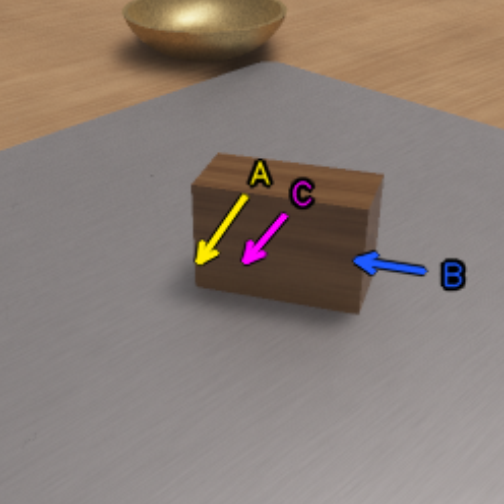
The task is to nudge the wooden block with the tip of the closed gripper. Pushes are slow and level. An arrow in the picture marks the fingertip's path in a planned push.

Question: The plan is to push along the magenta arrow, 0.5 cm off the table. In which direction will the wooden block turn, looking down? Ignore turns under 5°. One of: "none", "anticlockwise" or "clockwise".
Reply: anticlockwise
